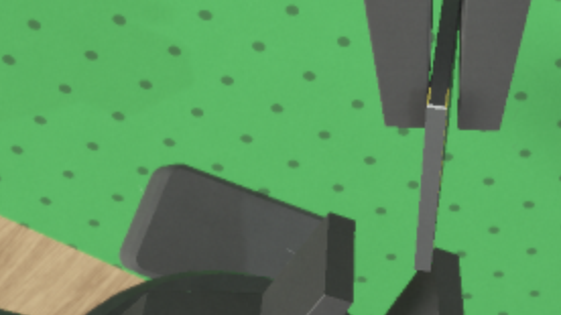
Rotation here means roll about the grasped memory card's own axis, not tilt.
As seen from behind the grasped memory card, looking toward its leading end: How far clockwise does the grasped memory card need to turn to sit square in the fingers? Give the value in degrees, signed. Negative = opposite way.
-4.2

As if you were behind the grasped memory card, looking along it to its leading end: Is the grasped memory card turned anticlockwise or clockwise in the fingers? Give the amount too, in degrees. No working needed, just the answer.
clockwise, 4.2 deg
